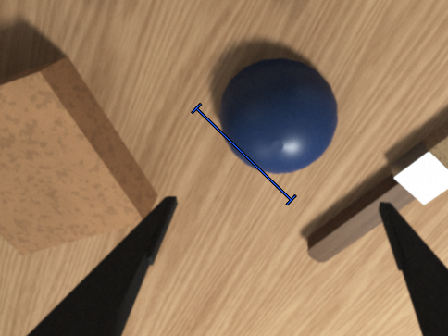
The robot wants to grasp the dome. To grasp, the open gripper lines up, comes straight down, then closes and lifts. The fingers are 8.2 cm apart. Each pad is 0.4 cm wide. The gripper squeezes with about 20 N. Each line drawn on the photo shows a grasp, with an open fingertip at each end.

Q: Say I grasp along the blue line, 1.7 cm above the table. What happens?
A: It slips out as the fingers close.
